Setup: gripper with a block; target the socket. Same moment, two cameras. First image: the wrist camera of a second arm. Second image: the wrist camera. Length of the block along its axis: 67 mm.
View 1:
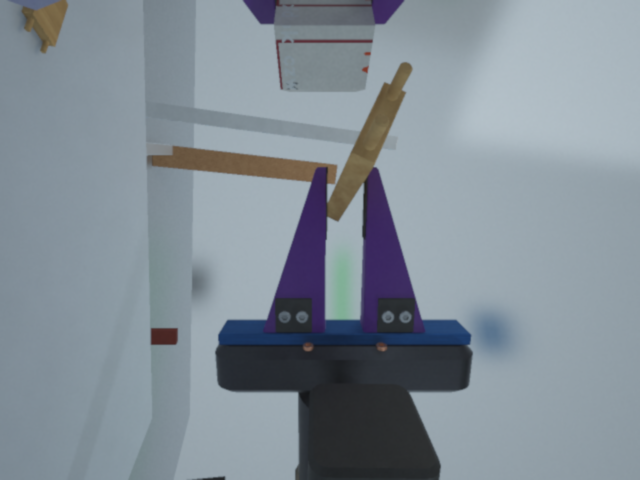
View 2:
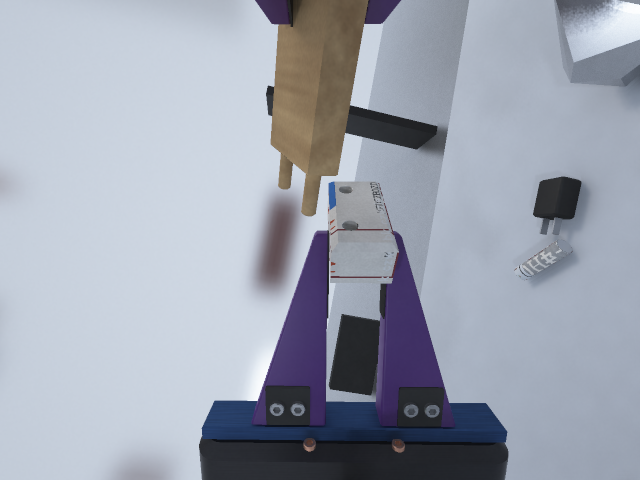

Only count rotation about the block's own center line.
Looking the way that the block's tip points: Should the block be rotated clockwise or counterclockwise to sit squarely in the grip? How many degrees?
clockwise, 24 deg
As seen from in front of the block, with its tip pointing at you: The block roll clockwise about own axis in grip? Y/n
yes
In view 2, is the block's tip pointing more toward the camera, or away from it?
away
